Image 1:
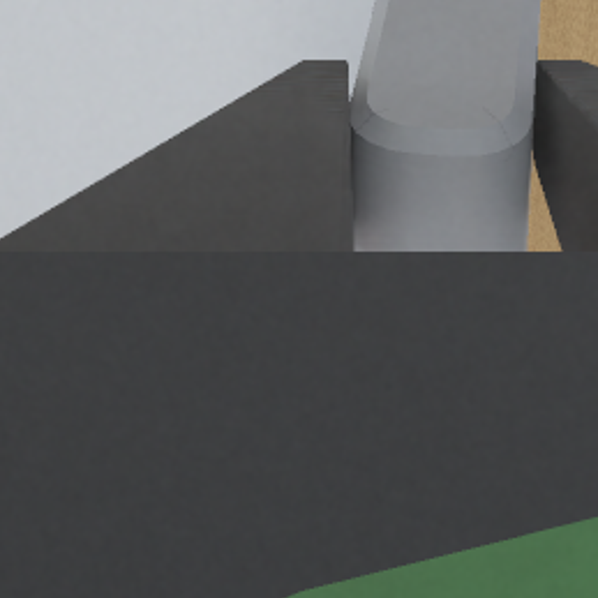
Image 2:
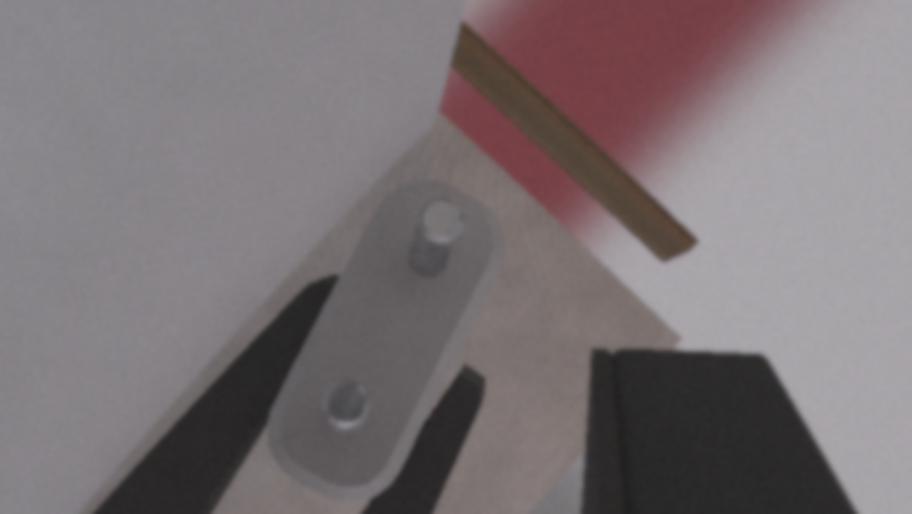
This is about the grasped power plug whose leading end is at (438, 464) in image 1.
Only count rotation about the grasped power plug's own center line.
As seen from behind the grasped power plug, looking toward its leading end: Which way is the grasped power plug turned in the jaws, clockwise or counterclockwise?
Clockwise

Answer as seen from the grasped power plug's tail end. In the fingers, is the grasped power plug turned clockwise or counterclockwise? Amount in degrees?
Clockwise, 8 deg

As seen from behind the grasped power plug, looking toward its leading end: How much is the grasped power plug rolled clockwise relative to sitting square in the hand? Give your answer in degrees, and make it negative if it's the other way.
8
